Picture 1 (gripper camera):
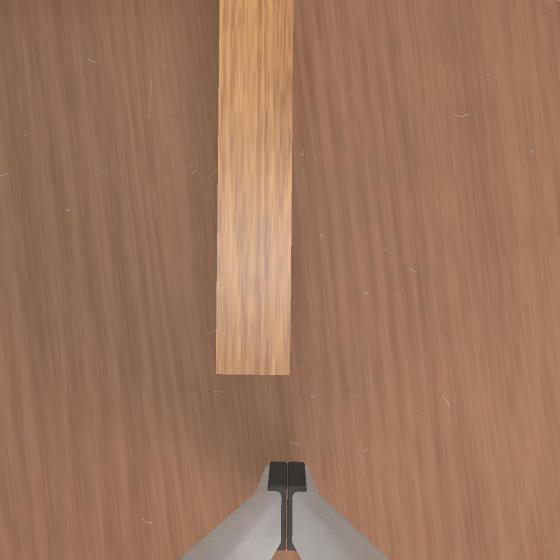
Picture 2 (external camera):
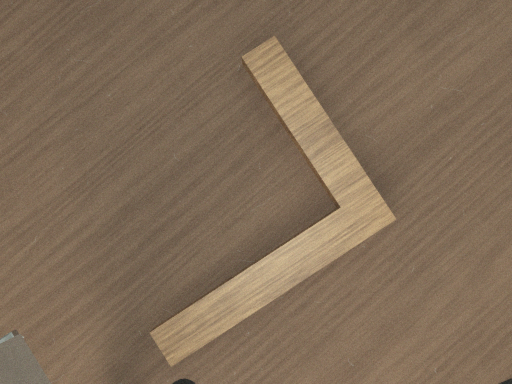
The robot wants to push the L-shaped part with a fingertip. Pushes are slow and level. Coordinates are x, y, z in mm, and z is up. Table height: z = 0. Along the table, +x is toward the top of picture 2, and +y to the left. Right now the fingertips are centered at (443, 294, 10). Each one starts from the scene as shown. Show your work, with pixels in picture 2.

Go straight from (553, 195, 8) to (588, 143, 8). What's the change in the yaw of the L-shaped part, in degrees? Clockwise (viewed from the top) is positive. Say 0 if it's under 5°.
Center of mass: (286, 212)
Path: (278, 216) to (363, 161)
The line of the push goes through the center of mass.
That leaves almost no lever to turn it.
Answer: 0

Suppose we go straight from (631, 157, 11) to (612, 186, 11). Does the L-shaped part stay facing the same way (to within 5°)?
Center of mass: (286, 212)
Path: (340, 90) to (293, 121)
Looking along the push, its line passes 45 mm right of the center of mass.
Pushing on the right turns it counterclockwise.
Answer: No

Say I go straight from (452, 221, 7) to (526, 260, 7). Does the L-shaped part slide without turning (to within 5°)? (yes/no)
Center of mass: (286, 212)
Path: (237, 382) to (174, 260)
Looking along the push, its line passes 75 mm left of the center of mass.
Pushing on the left turns it clockwise.
Answer: no
